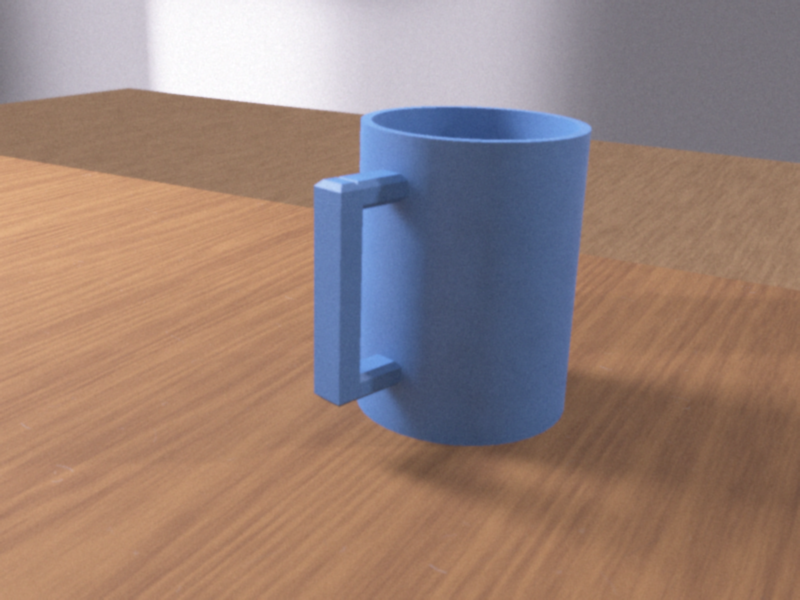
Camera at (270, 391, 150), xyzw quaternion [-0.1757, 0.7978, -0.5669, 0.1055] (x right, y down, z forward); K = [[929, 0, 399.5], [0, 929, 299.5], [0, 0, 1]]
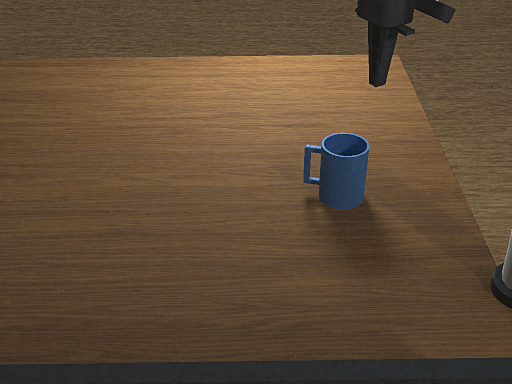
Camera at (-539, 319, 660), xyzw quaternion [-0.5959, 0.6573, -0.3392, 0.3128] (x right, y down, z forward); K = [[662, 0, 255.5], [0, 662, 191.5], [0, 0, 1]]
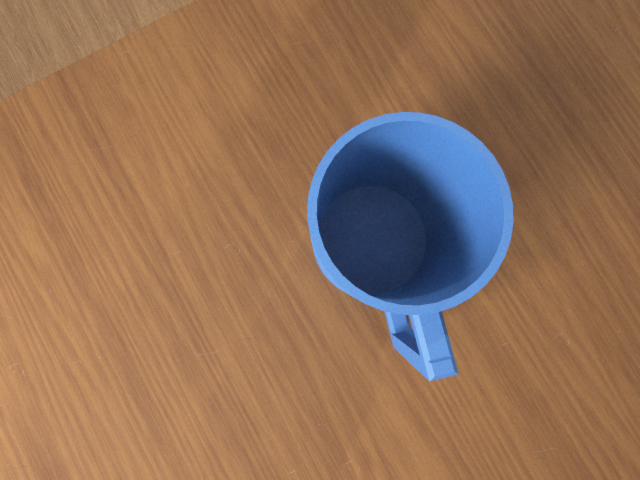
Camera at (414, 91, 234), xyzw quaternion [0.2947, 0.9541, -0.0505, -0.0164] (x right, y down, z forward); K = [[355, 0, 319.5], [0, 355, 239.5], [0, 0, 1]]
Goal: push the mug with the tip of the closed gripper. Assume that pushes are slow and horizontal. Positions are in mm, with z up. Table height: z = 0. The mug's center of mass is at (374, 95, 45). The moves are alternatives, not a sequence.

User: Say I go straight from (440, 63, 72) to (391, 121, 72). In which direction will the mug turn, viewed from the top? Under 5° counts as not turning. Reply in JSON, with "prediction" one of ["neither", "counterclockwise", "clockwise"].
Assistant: {"prediction": "counterclockwise"}

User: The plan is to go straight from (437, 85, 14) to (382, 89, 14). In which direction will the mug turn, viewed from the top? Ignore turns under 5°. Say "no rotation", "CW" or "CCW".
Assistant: CW

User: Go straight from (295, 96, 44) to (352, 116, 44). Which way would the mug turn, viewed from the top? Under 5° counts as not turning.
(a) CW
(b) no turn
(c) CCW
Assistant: a
